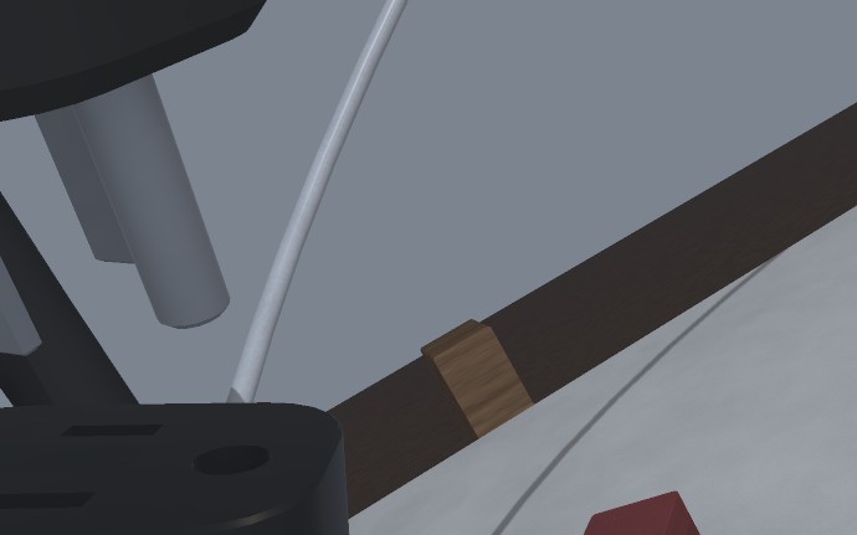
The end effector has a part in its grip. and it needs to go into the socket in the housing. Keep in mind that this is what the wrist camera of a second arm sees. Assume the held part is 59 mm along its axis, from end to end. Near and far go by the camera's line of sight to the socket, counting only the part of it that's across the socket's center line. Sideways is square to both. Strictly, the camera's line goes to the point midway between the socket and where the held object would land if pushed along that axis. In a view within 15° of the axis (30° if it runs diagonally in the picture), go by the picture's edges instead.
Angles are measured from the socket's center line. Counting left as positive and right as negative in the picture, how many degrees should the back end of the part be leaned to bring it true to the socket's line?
-13°
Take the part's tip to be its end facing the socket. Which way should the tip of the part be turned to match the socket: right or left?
Left
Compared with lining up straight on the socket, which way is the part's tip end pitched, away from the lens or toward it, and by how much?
Away from the lens, 11°
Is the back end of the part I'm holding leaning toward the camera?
Yes.
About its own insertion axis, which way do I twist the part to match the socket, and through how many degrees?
Counterclockwise, through 24 degrees.
